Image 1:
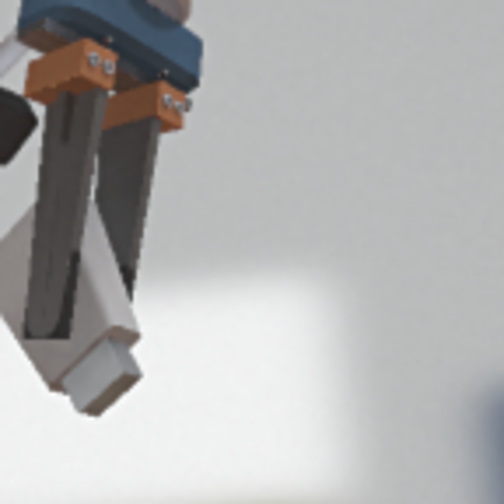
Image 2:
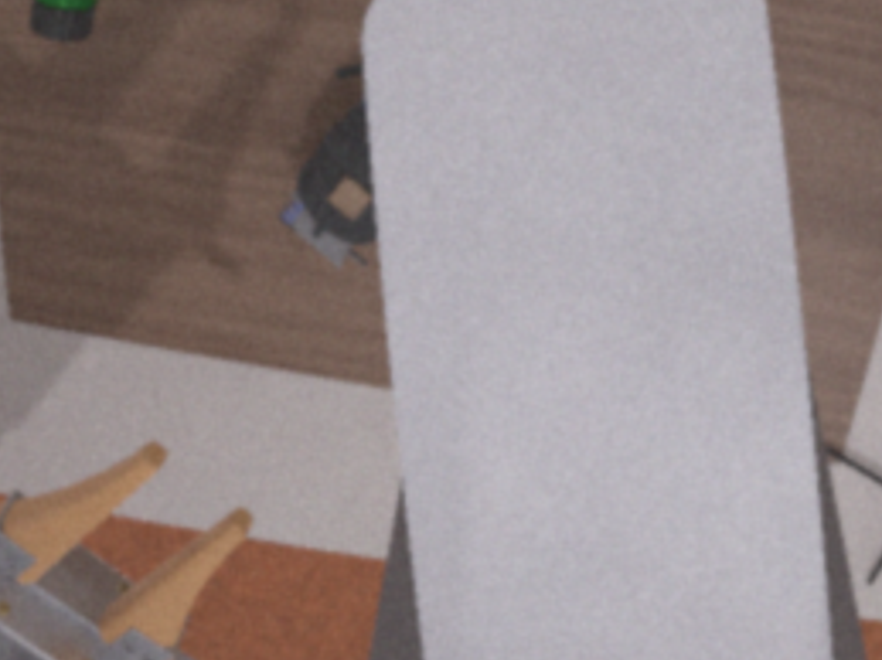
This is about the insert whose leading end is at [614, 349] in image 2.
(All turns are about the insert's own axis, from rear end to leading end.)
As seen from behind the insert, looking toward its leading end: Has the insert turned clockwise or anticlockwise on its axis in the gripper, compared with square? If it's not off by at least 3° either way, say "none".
Anticlockwise
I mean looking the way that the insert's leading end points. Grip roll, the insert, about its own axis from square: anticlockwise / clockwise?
Anticlockwise
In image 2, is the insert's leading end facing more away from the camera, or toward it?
Away
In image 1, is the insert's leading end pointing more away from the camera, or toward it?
Toward
